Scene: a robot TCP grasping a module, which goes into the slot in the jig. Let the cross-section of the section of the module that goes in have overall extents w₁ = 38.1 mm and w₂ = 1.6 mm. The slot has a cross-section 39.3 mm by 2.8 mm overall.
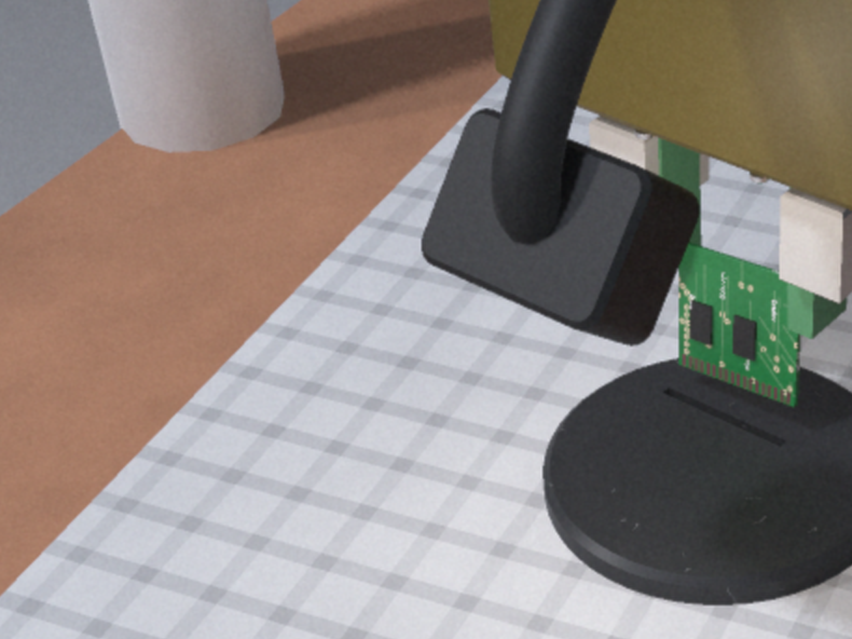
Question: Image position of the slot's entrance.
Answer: (723, 416)

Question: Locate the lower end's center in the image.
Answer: (737, 384)

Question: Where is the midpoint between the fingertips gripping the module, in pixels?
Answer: (743, 289)

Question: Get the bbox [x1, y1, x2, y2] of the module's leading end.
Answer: [678, 362, 797, 407]

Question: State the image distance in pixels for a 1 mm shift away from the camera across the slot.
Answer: 2.4

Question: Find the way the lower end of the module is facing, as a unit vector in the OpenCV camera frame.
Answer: [-0.01, 0.84, 0.54]

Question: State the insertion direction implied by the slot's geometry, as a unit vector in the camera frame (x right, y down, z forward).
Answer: [0.02, 0.75, 0.67]

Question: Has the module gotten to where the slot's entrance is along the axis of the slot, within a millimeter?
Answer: no

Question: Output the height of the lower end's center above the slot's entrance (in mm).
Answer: 8.1 mm

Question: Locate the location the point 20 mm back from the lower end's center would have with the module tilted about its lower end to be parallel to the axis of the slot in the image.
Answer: (736, 324)

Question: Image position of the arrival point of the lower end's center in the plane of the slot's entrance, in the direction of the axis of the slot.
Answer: (737, 408)

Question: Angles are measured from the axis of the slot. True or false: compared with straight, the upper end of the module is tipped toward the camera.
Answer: False

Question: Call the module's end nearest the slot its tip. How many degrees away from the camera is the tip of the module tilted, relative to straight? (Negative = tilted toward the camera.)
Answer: -9.1°

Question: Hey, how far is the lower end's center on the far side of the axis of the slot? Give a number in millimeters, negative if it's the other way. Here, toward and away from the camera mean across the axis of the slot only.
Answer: 3.4

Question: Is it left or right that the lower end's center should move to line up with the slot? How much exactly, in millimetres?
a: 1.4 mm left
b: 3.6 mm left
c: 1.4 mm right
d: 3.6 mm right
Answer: b

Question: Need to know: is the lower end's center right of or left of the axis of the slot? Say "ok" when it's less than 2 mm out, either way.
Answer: right
